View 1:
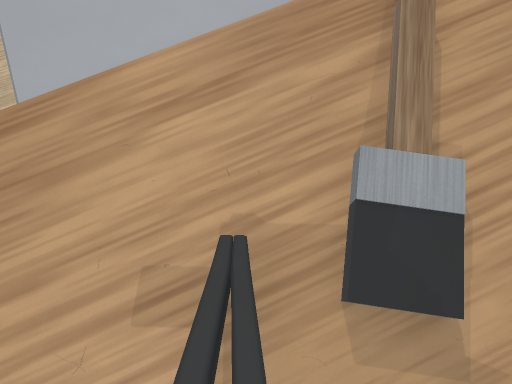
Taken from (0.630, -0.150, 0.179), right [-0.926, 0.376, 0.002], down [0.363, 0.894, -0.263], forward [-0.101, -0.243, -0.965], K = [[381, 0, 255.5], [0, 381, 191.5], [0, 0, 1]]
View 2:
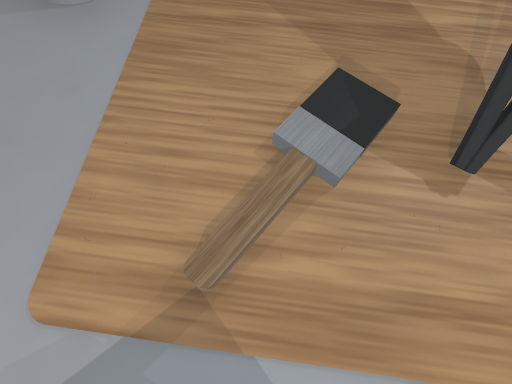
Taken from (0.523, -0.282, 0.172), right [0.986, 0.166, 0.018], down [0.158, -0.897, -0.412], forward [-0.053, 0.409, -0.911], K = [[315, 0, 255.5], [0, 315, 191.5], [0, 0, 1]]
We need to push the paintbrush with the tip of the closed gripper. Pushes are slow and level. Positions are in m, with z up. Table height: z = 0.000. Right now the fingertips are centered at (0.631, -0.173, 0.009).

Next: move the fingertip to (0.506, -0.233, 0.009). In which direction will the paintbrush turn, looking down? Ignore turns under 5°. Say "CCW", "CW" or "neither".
CW

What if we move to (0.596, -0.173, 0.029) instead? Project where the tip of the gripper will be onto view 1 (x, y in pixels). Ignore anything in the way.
(313, 207)
